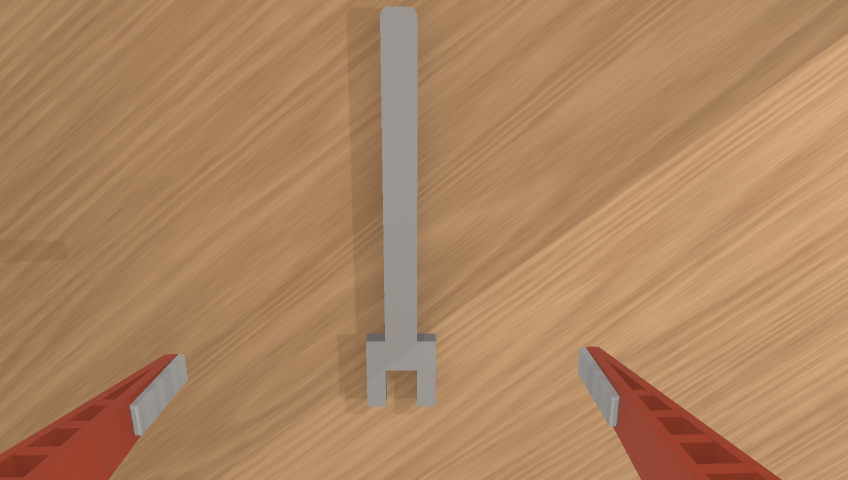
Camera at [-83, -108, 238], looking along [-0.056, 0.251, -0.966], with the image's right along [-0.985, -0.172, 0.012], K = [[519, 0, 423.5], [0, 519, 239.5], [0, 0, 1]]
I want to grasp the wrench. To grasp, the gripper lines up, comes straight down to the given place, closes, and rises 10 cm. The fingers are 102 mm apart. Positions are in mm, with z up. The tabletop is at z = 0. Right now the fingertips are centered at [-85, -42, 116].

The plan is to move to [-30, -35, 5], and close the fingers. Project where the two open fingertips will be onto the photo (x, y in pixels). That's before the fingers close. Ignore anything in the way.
[167, 245] and [387, 241]

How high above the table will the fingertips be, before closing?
5 mm

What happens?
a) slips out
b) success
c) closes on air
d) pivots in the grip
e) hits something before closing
e
